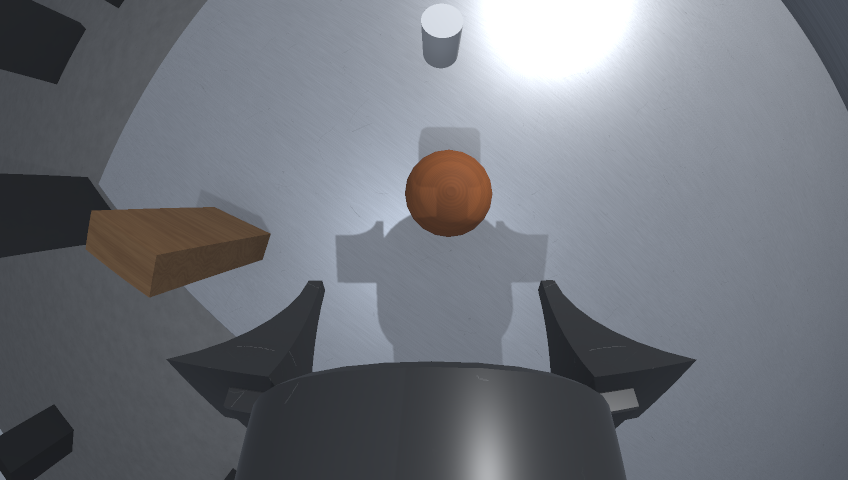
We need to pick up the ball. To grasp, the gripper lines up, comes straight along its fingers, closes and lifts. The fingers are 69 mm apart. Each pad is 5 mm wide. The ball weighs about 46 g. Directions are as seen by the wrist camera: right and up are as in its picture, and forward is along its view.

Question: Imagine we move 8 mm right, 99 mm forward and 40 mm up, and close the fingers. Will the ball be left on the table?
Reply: No.

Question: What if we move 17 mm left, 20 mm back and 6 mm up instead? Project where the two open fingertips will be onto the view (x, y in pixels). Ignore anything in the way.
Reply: (247, 271) and (502, 273)

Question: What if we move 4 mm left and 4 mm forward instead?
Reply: (316, 283) and (525, 283)

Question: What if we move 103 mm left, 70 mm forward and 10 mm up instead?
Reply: (194, 247) and (297, 248)

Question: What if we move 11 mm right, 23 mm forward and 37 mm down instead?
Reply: (369, 369) and (542, 366)

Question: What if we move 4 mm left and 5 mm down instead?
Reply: (313, 300) and (527, 301)

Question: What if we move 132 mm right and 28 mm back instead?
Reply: (737, 285) and (823, 273)

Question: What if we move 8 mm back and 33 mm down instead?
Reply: (322, 391) and (541, 391)

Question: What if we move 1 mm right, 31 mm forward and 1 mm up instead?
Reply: (346, 272) and (517, 272)
